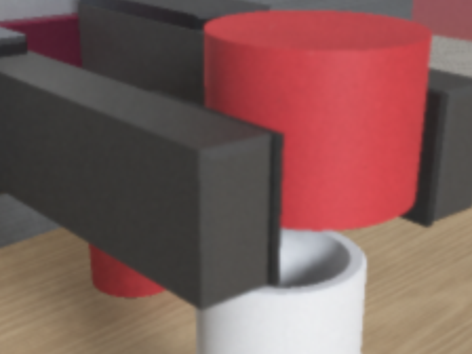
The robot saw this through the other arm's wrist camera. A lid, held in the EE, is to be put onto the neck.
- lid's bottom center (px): [309, 191]
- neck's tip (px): [279, 255]
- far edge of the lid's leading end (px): [308, 158]
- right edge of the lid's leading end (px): [413, 194]
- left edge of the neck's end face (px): [197, 253]
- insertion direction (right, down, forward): [0.00, 0.89, 0.46]
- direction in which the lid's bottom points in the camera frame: [-0.01, 0.90, 0.44]
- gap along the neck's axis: 14.0 mm
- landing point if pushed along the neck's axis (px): [307, 265]
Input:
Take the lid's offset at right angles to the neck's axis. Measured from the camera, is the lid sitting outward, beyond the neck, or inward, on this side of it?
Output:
Inward
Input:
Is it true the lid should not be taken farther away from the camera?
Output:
No
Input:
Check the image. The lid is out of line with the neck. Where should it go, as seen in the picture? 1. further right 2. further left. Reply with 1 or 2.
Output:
2
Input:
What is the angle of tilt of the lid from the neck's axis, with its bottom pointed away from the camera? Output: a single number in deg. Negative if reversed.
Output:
-1
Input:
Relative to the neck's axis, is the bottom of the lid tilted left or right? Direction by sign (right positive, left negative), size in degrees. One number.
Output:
-1
